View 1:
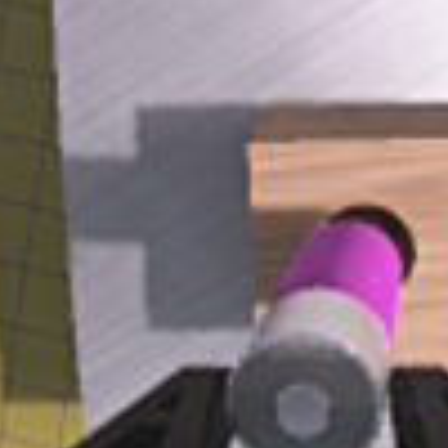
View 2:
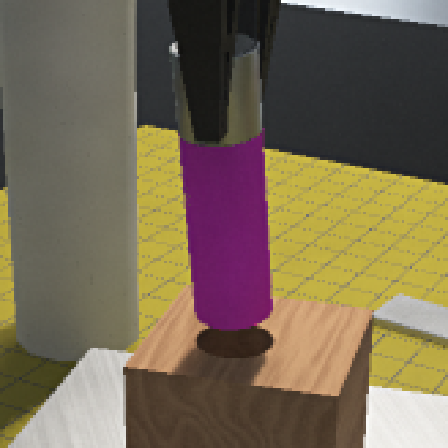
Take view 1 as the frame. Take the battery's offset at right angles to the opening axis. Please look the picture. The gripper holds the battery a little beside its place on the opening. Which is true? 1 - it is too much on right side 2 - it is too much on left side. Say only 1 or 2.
2
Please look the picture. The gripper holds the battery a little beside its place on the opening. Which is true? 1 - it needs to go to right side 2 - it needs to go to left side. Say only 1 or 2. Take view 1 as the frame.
1
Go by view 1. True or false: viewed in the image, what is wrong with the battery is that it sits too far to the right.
False
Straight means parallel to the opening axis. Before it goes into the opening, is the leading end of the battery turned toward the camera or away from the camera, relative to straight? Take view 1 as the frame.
away
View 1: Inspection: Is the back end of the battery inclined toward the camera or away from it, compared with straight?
The back end is inclined 4° toward the camera.
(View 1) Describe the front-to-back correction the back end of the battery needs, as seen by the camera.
Leaning away from the camera
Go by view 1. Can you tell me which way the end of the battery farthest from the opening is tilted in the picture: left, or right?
Left
